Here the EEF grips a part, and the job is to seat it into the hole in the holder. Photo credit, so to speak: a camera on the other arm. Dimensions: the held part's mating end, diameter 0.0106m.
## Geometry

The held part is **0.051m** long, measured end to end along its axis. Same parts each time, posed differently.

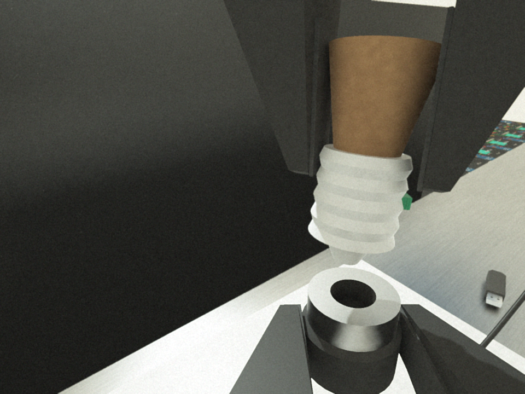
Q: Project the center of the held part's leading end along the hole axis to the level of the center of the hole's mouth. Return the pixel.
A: [342, 290]

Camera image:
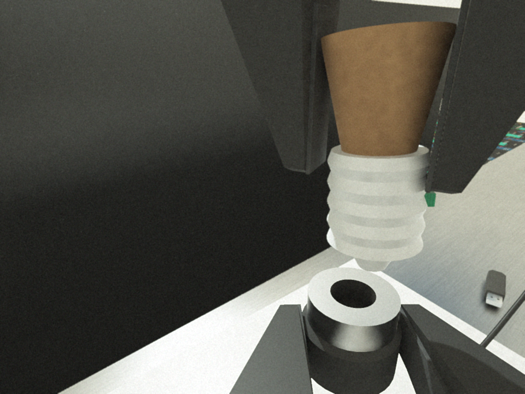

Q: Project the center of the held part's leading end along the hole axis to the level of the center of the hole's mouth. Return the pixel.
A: [366, 303]

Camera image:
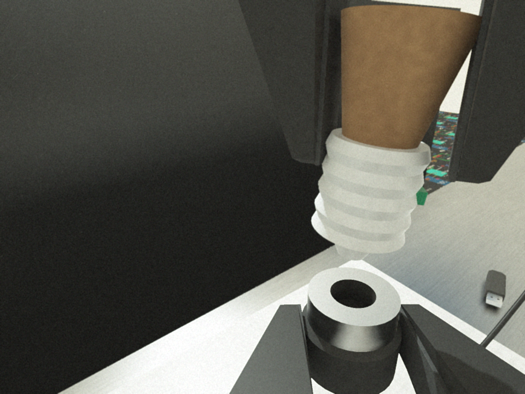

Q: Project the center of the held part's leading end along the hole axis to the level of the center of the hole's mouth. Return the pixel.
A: [346, 300]
